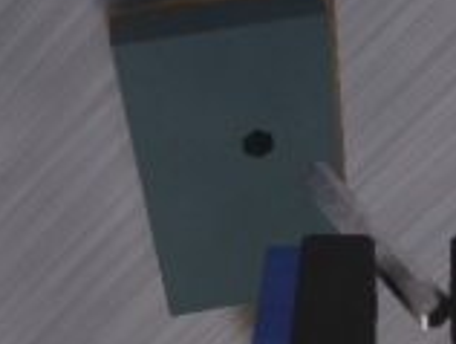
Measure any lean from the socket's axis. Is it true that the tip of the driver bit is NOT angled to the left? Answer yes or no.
no
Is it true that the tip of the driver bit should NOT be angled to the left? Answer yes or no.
yes
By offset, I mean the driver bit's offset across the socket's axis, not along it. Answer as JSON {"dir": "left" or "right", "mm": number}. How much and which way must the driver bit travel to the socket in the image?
{"dir": "left", "mm": 7.4}
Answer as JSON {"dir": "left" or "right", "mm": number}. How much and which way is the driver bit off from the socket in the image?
{"dir": "right", "mm": 7.4}
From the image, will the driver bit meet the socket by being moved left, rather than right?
Yes
